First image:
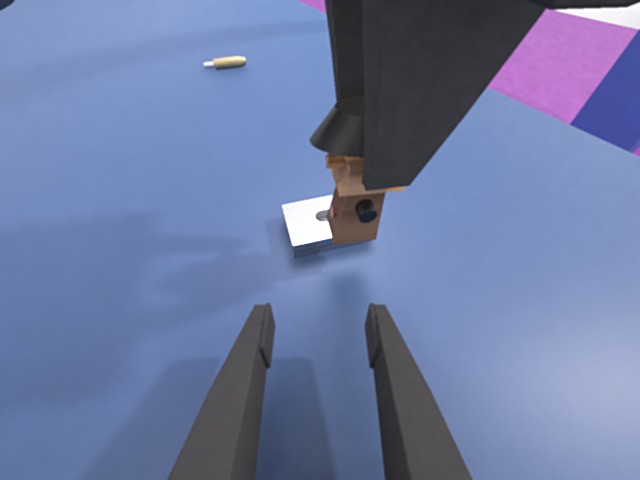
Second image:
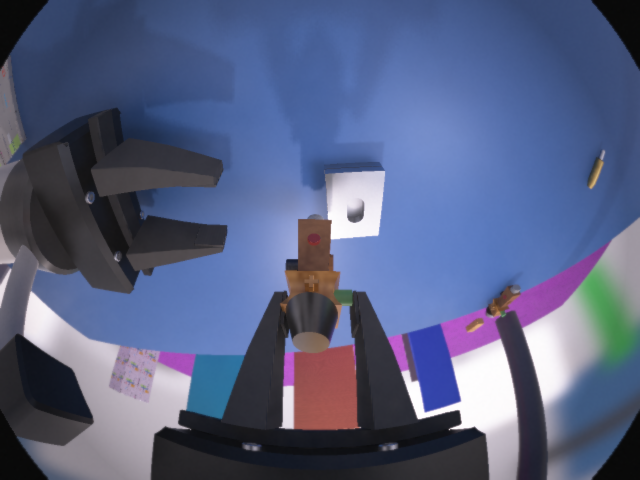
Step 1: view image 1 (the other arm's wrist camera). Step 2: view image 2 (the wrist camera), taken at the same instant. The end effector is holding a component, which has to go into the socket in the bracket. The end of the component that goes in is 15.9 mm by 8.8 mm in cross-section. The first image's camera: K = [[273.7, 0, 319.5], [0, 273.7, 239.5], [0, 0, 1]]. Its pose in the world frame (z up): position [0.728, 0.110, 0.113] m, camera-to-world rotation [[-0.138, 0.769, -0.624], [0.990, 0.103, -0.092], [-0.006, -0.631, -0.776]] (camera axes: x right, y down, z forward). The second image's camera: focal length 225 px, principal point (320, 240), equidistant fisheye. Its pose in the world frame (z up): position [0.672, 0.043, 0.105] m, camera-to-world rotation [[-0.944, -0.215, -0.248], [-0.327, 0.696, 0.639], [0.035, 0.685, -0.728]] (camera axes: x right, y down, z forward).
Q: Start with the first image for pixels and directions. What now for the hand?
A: Swing the component's rear end 5° to the left, pivoting on its tip. Turn it 4° anticlockwise, as seen from its rear end. Shift the component 9.5 mm to the left and 19.4 mm further from the camera. Then guide it straight in.
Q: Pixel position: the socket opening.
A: (330, 214)
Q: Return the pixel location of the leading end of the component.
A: (348, 235)
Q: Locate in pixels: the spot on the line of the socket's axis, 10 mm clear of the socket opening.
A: (330, 200)
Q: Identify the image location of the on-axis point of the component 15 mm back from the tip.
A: (354, 213)
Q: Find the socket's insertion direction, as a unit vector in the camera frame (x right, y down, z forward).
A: [0.01, 0.63, 0.78]
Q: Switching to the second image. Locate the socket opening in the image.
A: (355, 211)
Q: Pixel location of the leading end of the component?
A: (315, 225)
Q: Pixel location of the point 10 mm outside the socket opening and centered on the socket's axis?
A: (358, 222)
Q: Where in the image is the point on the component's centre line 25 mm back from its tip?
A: (313, 265)
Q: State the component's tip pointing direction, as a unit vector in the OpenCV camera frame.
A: [0.01, -0.74, 0.68]
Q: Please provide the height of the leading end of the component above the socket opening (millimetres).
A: 6.9
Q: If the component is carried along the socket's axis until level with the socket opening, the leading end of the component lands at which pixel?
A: (315, 217)
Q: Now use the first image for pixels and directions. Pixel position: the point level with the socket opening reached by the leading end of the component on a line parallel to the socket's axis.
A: (347, 245)
